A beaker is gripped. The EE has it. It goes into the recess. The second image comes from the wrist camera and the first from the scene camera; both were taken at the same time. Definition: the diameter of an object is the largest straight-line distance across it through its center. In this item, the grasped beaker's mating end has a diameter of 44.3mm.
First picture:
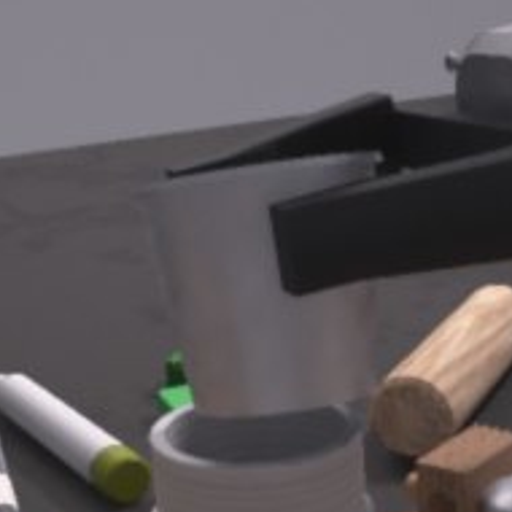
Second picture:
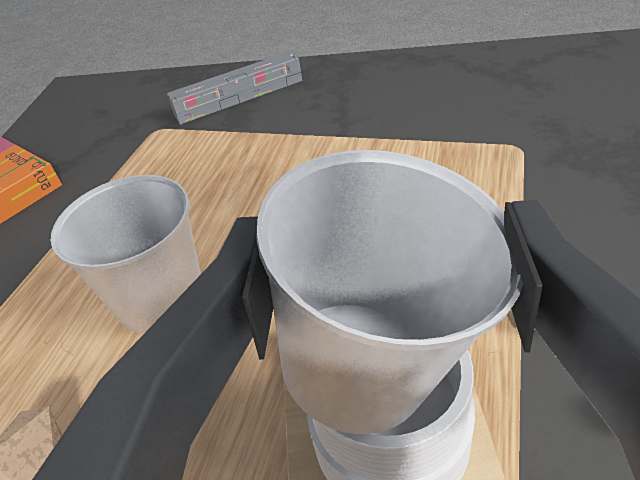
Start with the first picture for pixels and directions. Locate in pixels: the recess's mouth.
(254, 426)

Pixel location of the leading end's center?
(284, 399)

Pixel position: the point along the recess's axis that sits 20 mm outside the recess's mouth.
(249, 351)

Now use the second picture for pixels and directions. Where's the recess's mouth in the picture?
(386, 366)

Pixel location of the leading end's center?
(354, 363)

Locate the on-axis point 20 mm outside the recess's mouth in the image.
(383, 327)

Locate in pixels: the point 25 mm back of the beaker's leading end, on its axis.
(368, 313)

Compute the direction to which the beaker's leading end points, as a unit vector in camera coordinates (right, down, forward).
[-0.10, 0.70, 0.71]

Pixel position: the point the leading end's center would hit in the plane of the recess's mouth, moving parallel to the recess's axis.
(357, 379)

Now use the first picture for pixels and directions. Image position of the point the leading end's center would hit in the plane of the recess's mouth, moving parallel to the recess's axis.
(287, 434)

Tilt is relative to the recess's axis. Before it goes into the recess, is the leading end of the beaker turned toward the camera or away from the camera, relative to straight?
toward

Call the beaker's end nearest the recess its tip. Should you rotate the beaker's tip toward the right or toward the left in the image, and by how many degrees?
Toward the left, 4°

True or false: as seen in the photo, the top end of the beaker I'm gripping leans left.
True

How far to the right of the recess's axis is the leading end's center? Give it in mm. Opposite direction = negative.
7.9

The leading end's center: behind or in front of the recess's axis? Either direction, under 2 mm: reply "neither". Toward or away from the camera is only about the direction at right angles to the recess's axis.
in front
